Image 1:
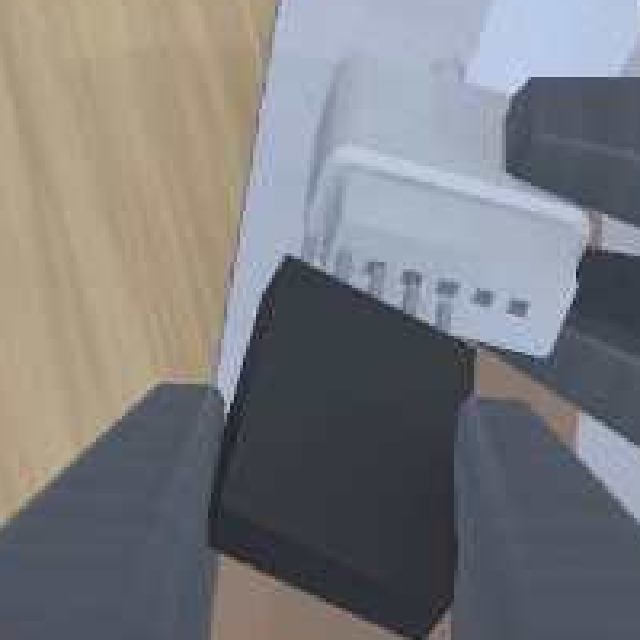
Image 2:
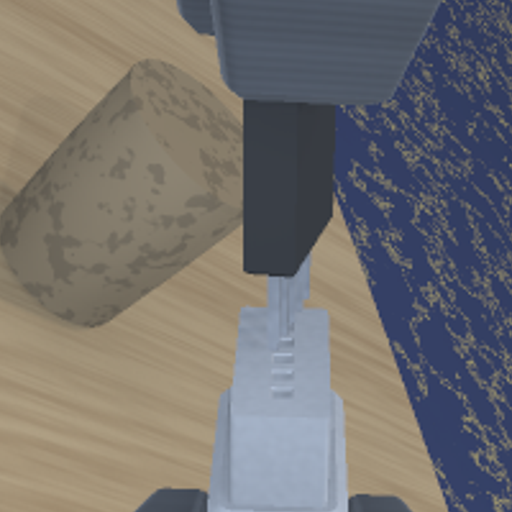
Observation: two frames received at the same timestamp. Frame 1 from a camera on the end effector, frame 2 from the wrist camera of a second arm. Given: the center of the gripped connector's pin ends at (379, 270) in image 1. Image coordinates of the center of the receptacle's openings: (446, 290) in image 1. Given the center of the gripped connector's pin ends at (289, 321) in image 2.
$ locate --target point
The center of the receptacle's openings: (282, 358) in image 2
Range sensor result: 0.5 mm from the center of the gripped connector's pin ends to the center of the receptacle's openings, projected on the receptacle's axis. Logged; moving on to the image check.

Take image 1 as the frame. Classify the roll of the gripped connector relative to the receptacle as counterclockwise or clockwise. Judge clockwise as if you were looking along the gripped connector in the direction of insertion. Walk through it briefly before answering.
Across its tip, its midline runs from (306, 234) to (450, 306)
Matched to the receptacle, that would run from (300, 247) to (456, 294)
So it's rolled about 12° clockwise
Answer: clockwise
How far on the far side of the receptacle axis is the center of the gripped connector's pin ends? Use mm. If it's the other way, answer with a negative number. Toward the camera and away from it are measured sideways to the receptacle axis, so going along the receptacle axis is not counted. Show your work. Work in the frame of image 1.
Image 1: tip at (379, 270), receptacle at (446, 290)
Image 2: tip at (289, 321), receptacle at (282, 358)
Let g be the gap along the axis, d the offset away from image 1's camera, and s the offset to the right in image 1
s ≈ -4.6 mm
In image 1 it looks -1.3 mm out along the axis: 0.54 g + 0.84 d + 0.03 s = -1.3
In image 2 it looks 2.6 mm out along the axis: 0.89 g - 0.12 d - 0.44 s = 2.6
Solving: g = 0.4 mm, d = -1.7 mm
Answer: -1.7
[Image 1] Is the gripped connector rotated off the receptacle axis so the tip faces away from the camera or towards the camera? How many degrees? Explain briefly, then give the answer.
Tip at (379, 270)
30 mm back along its center line: (323, 569)
If it were straight, that would be at (361, 570)
The difference has a component of 0.2 px away from the camera
At about 14.14 px/mm, that's 0.2 / 14.14 = 0.0 mm
Its back end leans asin(0.0 / 30) = 0° that way
Answer: 0 degrees
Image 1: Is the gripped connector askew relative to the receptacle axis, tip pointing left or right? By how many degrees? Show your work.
Tip at (379, 270)
30 mm back along its center line: (323, 569)
If it were straight, that would be at (361, 570)
The difference has a component of 38.0 px left
At about 18.98 px/mm, that's 38.0 / 18.98 = 2.0 mm
Its back end leans asin(2.0 / 30) = 4° that way, so its tip points right
Answer: right, 4 degrees
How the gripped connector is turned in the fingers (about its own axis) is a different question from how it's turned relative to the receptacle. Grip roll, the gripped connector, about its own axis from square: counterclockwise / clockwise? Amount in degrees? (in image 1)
clockwise, 25 degrees
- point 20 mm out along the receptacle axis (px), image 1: (447, 475)
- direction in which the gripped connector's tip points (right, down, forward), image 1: [0.12, -0.54, 0.83]
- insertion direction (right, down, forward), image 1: [0.06, -0.55, 0.84]
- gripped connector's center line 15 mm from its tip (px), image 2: (292, 119)
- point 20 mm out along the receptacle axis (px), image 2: (291, 78)
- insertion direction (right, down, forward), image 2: [-0.03, 0.86, 0.51]
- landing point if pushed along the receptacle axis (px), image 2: (289, 327)
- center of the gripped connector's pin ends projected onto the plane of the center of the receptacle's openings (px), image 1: (379, 266)
